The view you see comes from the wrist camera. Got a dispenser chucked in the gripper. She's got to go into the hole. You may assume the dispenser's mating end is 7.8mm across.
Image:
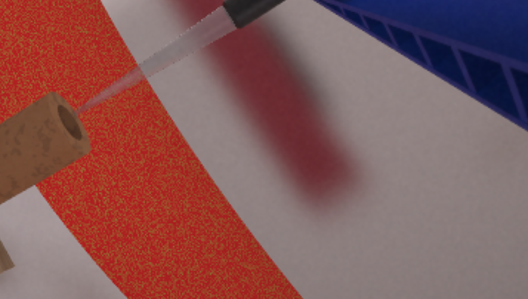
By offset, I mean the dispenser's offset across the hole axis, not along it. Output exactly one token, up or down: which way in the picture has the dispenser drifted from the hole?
up

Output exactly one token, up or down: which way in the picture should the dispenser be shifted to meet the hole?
down

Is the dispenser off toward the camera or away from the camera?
away from the camera

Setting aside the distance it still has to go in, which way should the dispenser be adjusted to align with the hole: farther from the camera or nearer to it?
Nearer

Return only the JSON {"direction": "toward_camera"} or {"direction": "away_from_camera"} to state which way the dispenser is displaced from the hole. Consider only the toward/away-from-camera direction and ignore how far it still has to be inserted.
{"direction": "away_from_camera"}
